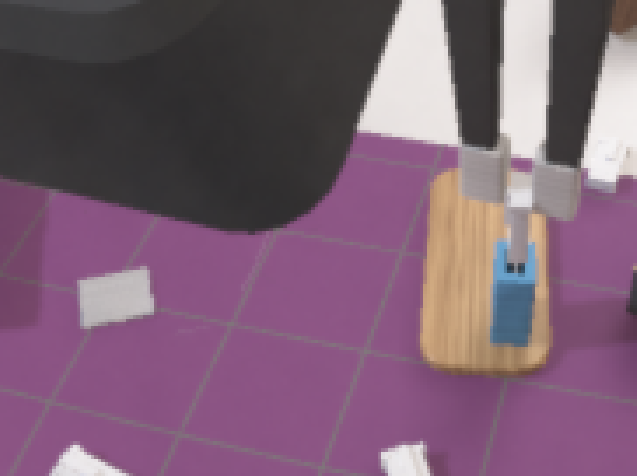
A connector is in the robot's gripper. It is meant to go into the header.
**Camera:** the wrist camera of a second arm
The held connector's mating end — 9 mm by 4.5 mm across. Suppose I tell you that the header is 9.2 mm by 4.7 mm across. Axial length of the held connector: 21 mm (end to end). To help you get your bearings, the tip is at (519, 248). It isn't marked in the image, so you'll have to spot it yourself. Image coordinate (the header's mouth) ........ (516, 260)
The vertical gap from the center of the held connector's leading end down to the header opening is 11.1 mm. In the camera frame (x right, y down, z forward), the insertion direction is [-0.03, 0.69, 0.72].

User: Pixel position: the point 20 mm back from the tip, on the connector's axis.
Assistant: (521, 191)
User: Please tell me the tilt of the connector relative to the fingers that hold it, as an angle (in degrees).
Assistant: 0°
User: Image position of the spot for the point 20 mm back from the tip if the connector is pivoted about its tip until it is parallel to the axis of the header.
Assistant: (524, 185)
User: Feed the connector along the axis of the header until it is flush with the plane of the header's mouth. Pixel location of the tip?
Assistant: (516, 280)
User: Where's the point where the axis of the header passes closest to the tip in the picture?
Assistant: (518, 228)
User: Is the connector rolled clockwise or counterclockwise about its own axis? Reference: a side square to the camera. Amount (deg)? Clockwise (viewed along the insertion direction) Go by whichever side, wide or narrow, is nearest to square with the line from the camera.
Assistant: Unclear from this view: somewhere between 23° clockwise and 9° counterclockwise. A closer look or another angle would help.
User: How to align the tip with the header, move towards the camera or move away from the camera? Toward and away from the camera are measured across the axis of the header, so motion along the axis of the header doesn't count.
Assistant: away
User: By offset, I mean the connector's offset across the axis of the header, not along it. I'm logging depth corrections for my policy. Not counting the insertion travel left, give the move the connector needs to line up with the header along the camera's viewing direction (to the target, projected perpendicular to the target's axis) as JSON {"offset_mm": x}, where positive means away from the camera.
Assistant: {"offset_mm": 6.8}
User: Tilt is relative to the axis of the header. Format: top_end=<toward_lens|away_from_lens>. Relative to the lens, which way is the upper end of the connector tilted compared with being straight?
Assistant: top_end=toward_lens
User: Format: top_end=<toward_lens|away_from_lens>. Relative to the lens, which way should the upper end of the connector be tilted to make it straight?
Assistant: top_end=away_from_lens
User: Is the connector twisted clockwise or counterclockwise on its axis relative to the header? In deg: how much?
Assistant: Unclear from this view: somewhere between 22° clockwise and 10° counterclockwise. I'd look again from closer, or from another side.
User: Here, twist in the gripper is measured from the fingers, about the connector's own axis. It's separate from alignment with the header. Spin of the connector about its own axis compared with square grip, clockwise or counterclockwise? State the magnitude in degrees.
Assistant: Hard to tell from this view: somewhere between 11° clockwise and 21° counterclockwise. A closer look or another angle would help.
